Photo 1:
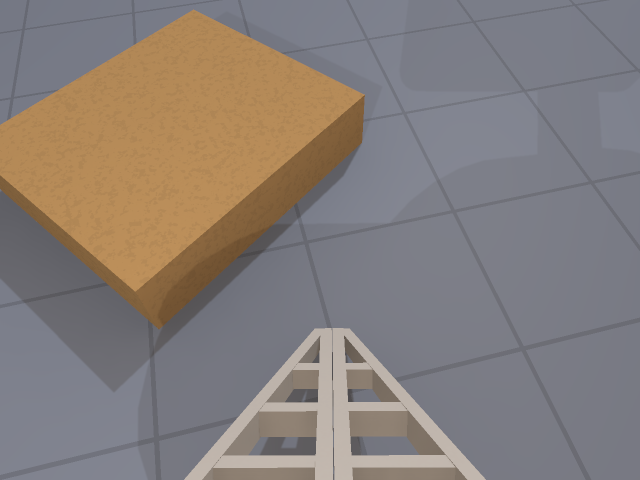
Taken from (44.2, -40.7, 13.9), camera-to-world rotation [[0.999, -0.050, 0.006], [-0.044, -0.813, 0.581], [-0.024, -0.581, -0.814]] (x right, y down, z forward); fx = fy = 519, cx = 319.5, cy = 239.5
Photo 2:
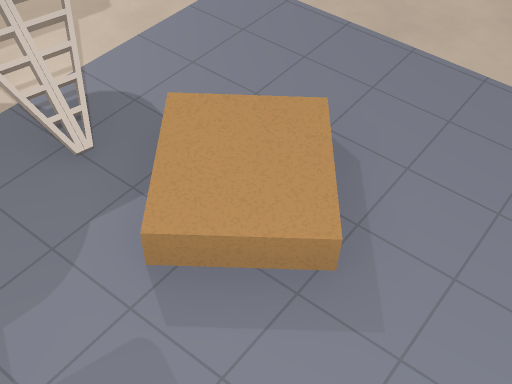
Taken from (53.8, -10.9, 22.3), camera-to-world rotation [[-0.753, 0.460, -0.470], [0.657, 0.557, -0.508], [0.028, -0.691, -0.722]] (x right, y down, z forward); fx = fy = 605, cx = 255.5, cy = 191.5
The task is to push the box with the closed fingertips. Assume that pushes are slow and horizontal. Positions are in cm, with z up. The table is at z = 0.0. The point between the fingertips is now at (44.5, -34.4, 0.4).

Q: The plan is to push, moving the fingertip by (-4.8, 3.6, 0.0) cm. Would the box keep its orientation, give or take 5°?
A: No.
